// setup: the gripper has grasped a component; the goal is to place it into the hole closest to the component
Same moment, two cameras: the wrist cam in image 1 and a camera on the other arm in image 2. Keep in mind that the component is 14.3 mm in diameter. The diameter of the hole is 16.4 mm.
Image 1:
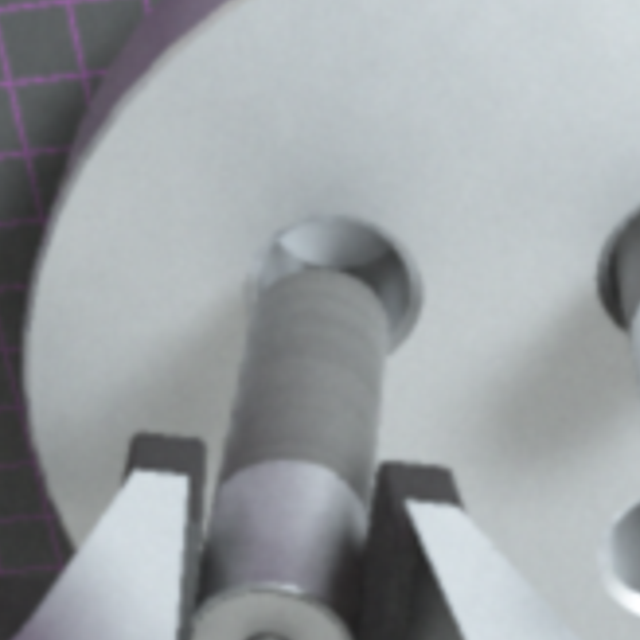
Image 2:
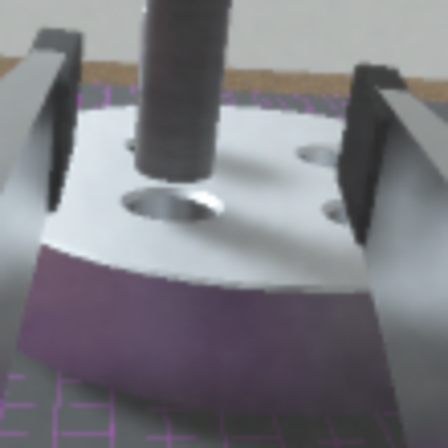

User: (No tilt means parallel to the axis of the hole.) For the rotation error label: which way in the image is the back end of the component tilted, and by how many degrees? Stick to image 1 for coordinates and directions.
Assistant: Left, 3°

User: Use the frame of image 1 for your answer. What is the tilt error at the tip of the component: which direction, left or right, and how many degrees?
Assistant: Right, 3°

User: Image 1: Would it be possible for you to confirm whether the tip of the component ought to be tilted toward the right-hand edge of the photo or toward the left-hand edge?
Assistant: It ought to be tilted toward the left-hand edge.

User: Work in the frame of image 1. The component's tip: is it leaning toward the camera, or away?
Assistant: toward

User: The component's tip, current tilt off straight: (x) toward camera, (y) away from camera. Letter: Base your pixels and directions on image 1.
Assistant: x

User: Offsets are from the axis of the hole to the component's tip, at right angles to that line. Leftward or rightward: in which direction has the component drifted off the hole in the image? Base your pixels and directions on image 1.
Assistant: Leftward
